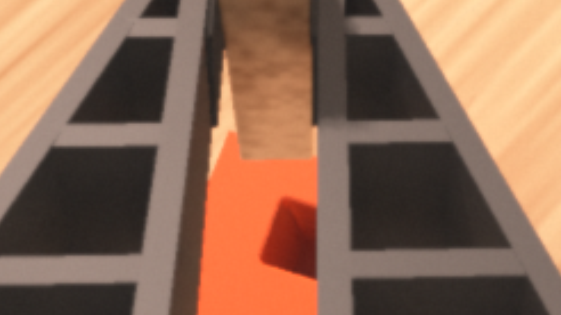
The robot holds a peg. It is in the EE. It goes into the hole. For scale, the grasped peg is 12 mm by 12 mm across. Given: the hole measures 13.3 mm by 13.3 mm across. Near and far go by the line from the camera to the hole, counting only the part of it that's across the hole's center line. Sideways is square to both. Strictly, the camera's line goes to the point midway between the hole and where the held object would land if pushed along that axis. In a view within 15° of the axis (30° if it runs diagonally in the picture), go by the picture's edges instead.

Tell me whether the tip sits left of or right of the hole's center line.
Right
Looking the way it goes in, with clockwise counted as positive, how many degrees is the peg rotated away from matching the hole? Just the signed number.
-20.1
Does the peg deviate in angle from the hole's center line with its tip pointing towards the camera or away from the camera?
Towards
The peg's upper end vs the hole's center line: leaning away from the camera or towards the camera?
Away
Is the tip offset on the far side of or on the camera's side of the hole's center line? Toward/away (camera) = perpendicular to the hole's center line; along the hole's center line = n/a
Far side
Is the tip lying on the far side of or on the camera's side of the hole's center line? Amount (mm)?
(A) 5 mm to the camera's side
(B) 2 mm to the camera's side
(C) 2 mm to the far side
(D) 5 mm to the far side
D
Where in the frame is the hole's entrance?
(302, 238)
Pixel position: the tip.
(277, 125)
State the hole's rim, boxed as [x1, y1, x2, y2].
[257, 196, 345, 282]
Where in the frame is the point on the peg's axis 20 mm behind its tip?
(273, 70)
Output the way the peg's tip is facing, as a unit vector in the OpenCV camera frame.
[-0.05, 0.55, 0.83]
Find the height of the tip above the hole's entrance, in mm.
46
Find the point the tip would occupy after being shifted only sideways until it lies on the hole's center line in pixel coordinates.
(263, 167)
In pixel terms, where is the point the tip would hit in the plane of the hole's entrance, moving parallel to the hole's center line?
(313, 202)
